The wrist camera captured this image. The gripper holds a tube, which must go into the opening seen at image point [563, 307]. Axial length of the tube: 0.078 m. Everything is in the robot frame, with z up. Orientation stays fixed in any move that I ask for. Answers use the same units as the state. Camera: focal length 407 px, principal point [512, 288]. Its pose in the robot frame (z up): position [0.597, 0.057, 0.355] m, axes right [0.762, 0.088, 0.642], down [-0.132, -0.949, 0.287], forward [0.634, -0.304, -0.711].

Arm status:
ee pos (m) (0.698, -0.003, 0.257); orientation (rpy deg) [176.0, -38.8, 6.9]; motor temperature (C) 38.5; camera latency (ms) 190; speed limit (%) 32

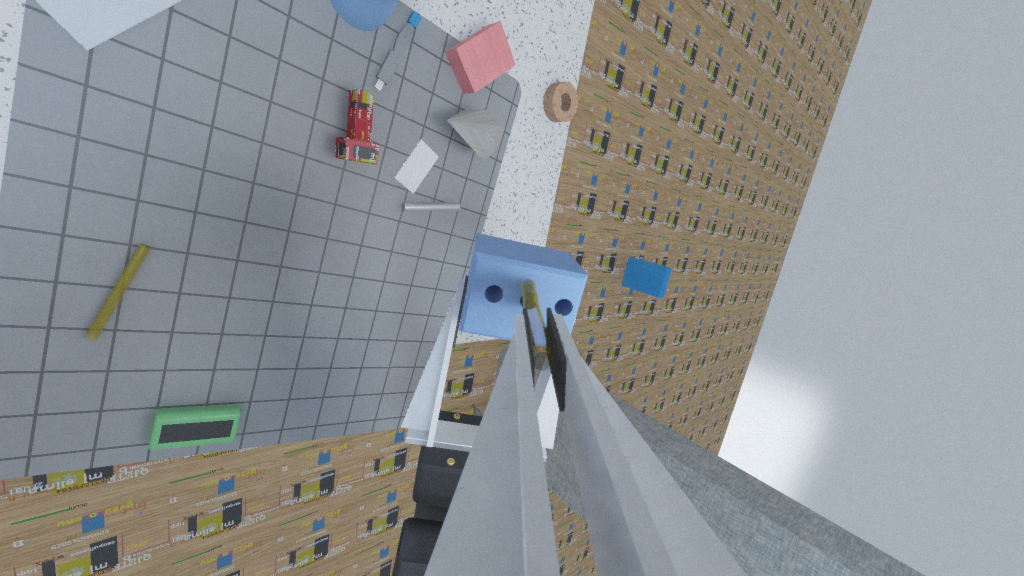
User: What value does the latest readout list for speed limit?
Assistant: 32%
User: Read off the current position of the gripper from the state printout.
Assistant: (0.698, -0.003, 0.257)
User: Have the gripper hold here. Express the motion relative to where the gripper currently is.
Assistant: (0.000, 0.000, 0.000)
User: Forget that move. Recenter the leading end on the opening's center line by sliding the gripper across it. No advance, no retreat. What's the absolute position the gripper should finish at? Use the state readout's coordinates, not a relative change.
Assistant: (0.714, -0.013, 0.269)
